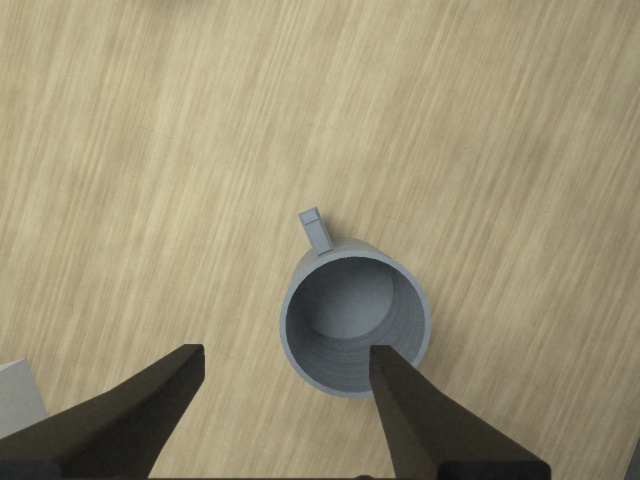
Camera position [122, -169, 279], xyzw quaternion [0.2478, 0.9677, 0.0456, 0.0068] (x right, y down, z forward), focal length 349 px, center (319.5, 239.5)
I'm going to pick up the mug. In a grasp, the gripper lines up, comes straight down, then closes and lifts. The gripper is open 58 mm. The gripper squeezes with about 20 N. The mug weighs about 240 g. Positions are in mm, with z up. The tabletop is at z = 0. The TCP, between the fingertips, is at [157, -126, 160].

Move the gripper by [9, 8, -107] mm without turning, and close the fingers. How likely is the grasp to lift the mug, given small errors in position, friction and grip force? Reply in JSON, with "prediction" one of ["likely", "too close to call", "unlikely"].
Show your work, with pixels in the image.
Open fingertips: [250, 306] and [338, 306]
Their height above the table: 52 mm
Way in: clear.
The fingers overlap it by 35 mm from their tips.
Width at the pads: 4 mm
Once gripped, the pads press on it head-on.
Weight: about 240 g
Center of mass: [344, 294], 39 mm horizontally from the middle of where it's gripped
The pads can hold that.
Answer: {"prediction": "likely"}

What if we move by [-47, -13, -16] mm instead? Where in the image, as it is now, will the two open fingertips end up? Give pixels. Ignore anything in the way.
[304, 259] and [453, 260]

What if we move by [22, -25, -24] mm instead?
[148, 310] and [287, 310]

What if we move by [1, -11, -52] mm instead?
[225, 297] and [342, 297]
